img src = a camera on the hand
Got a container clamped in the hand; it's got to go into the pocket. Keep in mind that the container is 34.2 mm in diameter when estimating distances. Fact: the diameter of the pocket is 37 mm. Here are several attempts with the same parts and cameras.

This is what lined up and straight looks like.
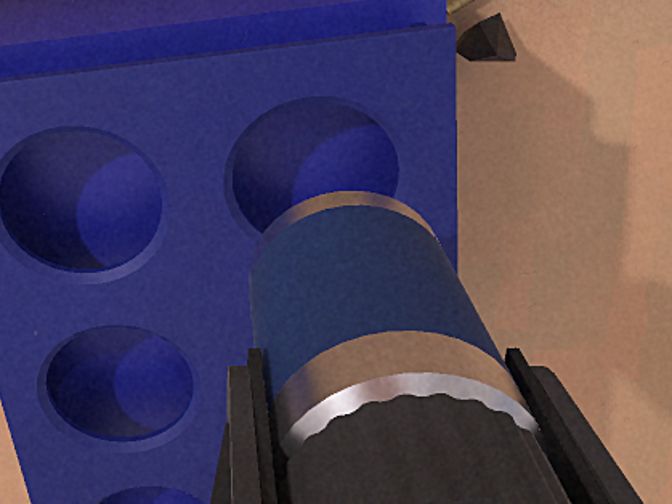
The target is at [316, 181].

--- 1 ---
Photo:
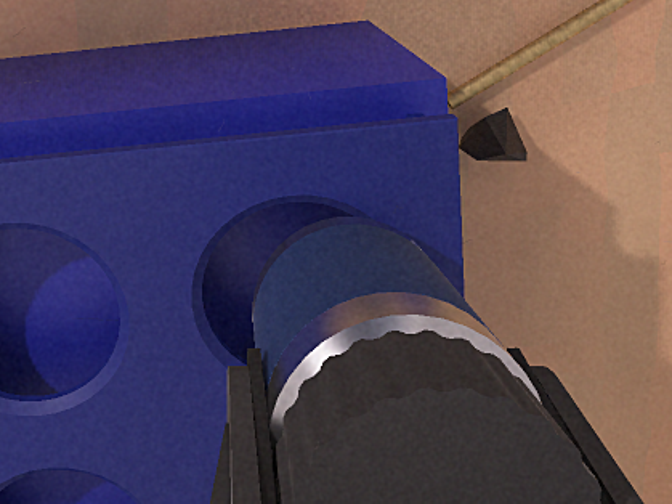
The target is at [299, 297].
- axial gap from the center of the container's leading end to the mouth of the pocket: 4.9 mm

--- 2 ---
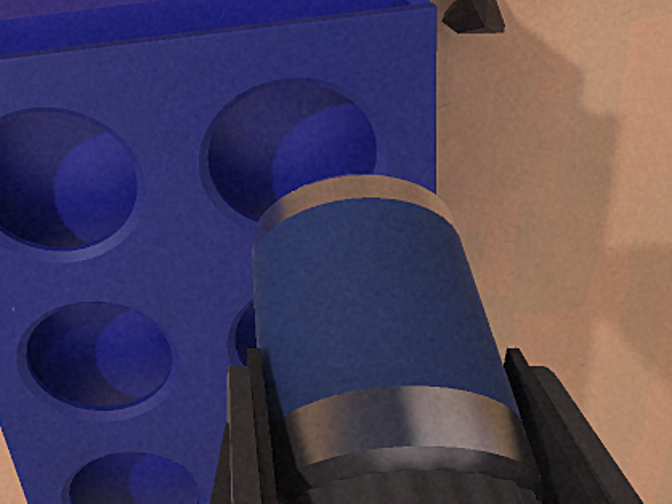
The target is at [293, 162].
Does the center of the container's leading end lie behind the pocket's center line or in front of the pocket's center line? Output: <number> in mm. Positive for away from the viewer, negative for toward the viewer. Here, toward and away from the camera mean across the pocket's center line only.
-3.6
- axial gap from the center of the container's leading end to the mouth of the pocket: 29.5 mm

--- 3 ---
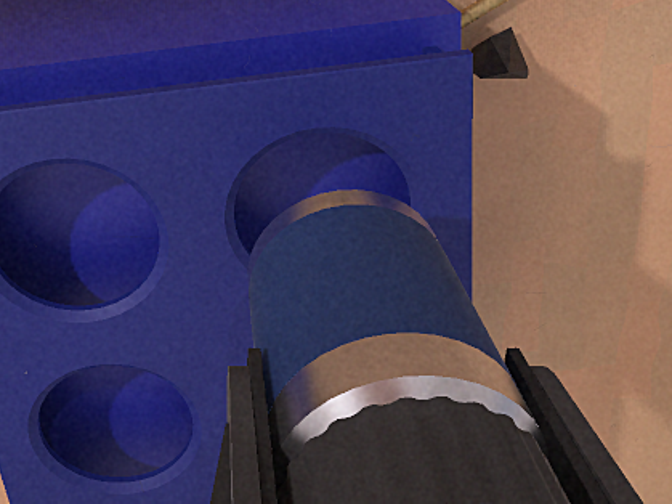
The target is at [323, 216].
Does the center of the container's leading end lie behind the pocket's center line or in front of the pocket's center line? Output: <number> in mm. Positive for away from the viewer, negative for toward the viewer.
-2.7
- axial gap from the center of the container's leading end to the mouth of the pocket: 19.4 mm

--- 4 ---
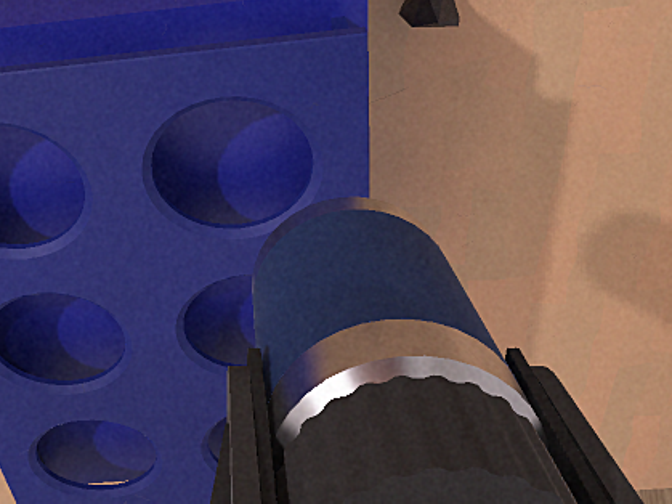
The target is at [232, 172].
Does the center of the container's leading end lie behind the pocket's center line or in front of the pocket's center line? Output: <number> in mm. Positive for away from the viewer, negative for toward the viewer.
-0.5
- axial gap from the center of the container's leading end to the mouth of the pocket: 33.6 mm

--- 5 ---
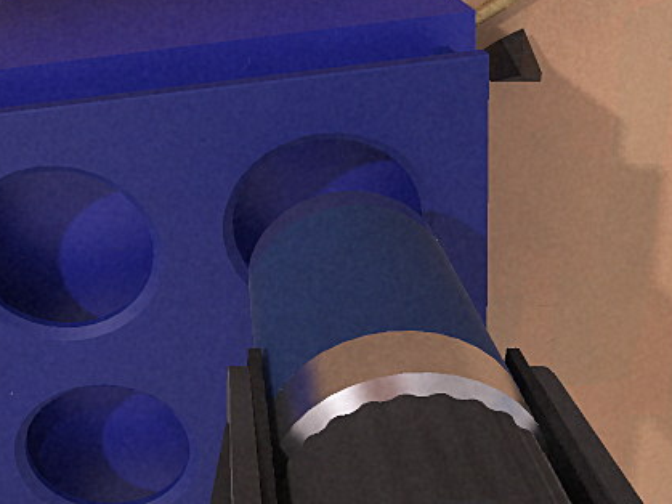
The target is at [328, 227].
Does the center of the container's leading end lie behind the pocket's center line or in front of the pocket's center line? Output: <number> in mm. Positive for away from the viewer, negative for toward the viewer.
+1.0
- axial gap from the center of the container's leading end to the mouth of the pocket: 11.0 mm

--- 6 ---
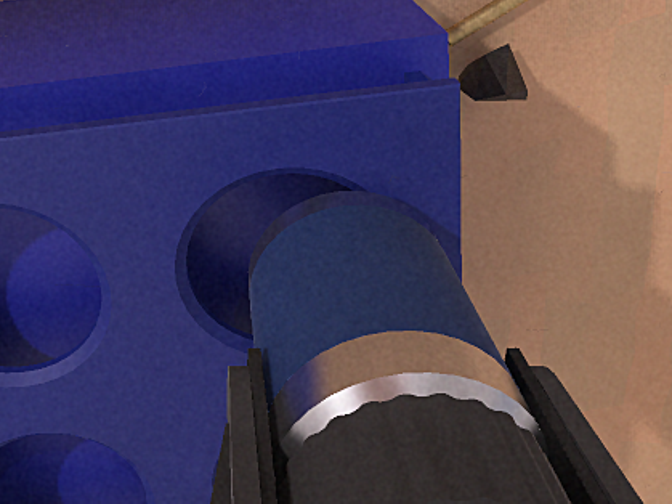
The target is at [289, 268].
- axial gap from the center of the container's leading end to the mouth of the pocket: 0.2 mm

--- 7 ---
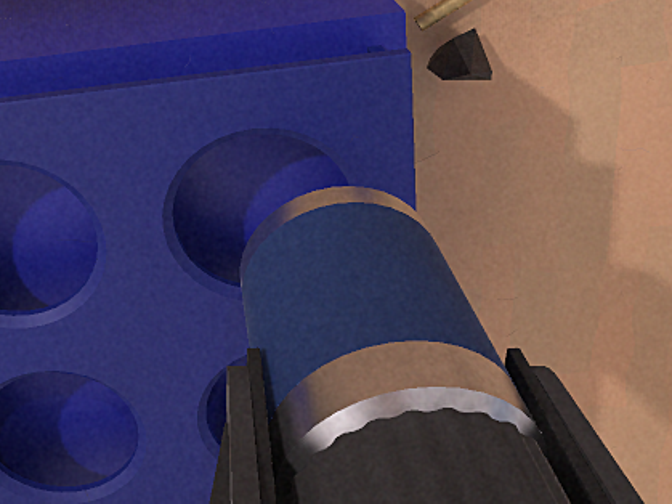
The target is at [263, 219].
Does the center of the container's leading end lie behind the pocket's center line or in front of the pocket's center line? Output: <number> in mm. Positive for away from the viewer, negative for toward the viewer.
-0.1
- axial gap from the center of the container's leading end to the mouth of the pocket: 16.4 mm
